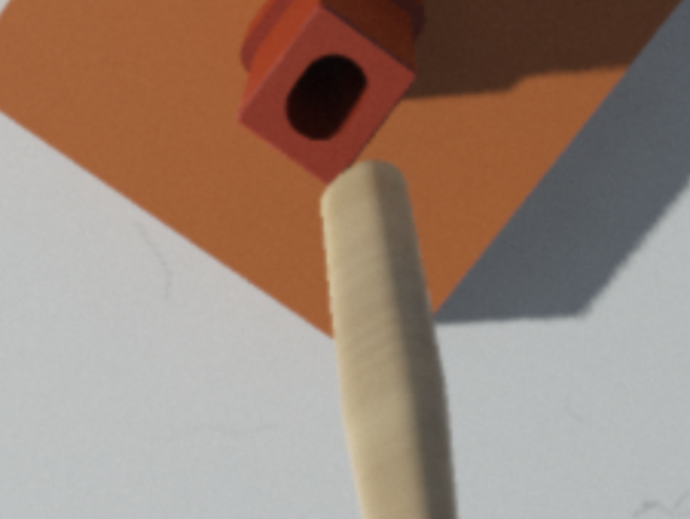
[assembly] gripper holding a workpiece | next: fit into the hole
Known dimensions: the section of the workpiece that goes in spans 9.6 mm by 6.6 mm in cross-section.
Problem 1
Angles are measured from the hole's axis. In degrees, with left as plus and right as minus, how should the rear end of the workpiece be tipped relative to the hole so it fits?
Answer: +4°
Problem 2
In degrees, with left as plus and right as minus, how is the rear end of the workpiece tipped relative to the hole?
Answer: -4°
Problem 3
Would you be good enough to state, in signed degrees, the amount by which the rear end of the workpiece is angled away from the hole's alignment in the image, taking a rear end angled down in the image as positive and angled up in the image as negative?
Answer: +9°
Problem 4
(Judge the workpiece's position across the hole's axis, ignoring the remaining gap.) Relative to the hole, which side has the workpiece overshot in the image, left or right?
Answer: Right
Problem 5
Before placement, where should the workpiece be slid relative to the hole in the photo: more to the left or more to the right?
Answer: It should be slid more to the left.
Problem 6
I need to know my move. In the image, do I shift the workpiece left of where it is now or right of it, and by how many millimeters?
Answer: Left of it, 4.2 mm
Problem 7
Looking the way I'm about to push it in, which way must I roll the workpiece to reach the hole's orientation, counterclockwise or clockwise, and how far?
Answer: Counterclockwise, 20°.
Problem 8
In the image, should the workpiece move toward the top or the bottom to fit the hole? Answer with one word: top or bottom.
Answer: top
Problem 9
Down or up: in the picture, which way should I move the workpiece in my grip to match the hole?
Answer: up
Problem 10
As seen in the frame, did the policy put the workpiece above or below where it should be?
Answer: Below
